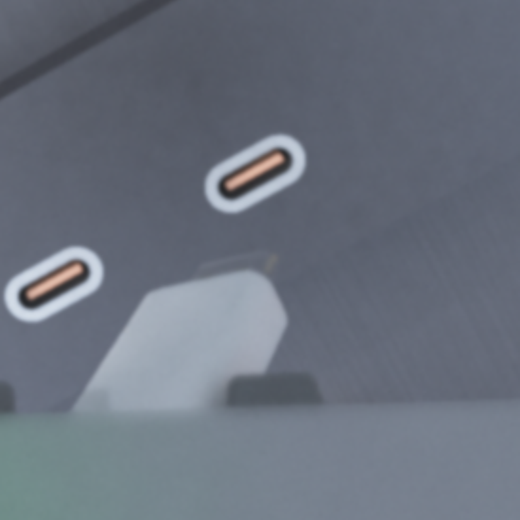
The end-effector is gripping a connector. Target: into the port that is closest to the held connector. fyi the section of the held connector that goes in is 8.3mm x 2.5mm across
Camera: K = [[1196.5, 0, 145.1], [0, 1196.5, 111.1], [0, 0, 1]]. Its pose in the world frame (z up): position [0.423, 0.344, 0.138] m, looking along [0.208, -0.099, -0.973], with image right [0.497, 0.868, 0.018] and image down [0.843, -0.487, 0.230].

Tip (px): [239, 266]
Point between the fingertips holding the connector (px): [122, 435]
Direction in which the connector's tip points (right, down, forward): [0.36, -0.42, 0.83]
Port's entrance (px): [255, 173]
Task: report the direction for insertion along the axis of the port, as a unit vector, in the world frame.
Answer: [0.00, 0.00, -1.00]
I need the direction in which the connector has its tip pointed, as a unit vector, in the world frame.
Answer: [0.00, 0.44, -0.90]
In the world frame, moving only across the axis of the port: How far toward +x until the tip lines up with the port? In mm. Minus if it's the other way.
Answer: -0.8
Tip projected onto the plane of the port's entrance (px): [221, 199]
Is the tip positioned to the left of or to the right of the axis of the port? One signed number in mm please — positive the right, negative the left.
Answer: -4.3
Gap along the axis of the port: 20.4 mm
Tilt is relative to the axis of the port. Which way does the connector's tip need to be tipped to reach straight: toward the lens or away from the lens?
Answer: Away from the lens, by 6°.
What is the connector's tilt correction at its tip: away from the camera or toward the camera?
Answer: The tip needs 6° away from the camera.
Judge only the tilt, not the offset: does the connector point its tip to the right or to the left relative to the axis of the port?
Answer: Right
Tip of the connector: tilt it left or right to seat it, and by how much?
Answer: Left by 25°
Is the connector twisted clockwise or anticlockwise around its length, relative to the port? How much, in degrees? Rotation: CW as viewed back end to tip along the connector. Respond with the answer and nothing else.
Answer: 5 degrees clockwise
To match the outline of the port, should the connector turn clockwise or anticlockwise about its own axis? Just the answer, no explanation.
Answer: Anticlockwise
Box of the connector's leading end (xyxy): [199, 249, 280, 283]
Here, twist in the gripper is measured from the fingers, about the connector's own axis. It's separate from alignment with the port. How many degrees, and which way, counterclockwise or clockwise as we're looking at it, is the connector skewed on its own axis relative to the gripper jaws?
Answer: 26 degrees counterclockwise
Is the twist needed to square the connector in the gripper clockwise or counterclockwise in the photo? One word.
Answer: clockwise
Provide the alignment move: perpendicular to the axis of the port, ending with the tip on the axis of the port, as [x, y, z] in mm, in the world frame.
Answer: [-0.8, 4.6, 0.0]
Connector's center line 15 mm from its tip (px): [185, 363]
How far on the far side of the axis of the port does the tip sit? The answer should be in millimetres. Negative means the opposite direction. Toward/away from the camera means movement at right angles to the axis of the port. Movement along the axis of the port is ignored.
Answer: +1.7
